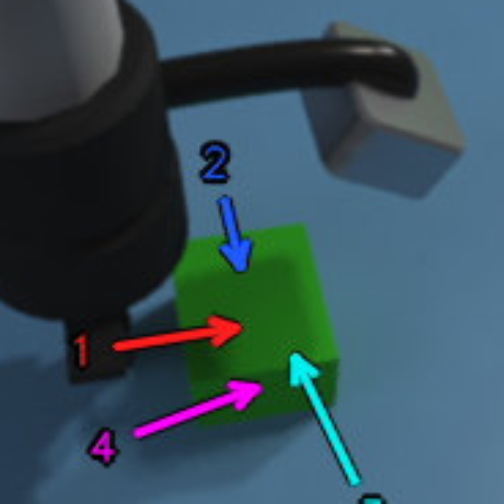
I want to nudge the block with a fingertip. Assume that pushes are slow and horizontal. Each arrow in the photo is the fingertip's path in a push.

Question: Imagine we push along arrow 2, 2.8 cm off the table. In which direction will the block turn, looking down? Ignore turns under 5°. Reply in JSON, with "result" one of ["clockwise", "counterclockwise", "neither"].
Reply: {"result": "neither"}
